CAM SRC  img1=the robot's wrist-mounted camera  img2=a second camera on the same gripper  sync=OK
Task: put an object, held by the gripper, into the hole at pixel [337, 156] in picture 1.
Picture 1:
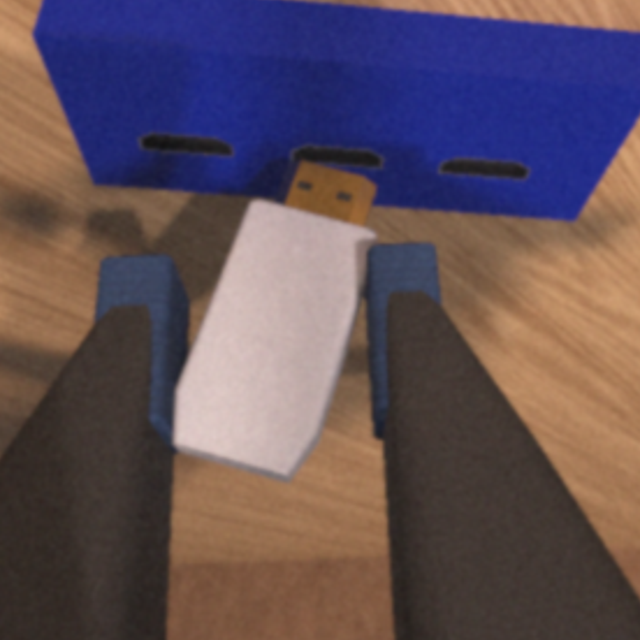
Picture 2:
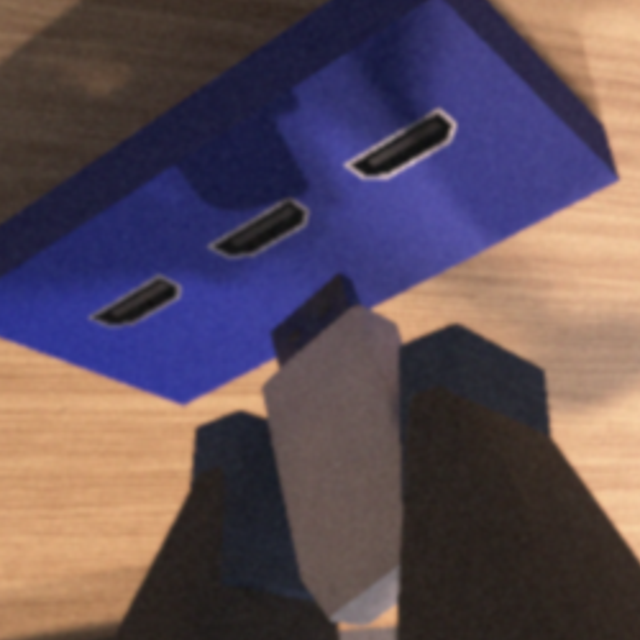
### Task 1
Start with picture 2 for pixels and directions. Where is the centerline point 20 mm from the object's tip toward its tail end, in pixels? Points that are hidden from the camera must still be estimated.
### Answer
[346, 418]
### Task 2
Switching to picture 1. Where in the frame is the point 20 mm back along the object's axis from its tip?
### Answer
[291, 292]
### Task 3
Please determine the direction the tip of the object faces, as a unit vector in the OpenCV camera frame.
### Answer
[0.25, -0.83, 0.49]
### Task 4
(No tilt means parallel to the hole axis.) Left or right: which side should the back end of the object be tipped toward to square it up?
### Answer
Right
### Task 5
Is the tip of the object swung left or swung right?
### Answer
It's swung right.
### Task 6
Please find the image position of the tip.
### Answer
[333, 174]
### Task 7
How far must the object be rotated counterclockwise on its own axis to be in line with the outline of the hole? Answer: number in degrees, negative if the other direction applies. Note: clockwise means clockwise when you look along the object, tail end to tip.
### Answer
-3
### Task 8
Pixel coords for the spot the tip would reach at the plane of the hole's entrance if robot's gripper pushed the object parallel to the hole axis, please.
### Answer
[336, 126]
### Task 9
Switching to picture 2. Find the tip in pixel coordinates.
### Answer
[315, 306]
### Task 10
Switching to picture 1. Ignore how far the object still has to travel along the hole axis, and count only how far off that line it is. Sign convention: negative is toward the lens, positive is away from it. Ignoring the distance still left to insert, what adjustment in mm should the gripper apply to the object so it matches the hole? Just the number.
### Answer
9.4
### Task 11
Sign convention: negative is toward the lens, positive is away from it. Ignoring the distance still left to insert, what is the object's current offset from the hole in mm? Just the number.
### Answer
-9.4
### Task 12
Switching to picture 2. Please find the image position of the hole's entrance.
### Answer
[263, 231]
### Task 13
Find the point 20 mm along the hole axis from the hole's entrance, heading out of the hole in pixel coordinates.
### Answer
[266, 355]
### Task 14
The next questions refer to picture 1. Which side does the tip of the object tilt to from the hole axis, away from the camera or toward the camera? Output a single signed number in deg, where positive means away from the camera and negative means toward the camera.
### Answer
-1
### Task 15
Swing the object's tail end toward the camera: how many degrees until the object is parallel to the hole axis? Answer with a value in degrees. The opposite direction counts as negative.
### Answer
1
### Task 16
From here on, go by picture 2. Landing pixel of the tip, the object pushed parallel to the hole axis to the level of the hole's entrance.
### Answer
[312, 257]
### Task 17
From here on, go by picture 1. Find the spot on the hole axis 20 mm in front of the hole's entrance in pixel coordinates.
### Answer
[328, 266]
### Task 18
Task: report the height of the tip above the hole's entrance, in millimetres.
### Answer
8.6 mm
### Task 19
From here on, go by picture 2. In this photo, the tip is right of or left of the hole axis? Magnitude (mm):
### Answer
Right, 6.7 mm
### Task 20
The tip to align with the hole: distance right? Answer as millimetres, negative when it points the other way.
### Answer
-6.7
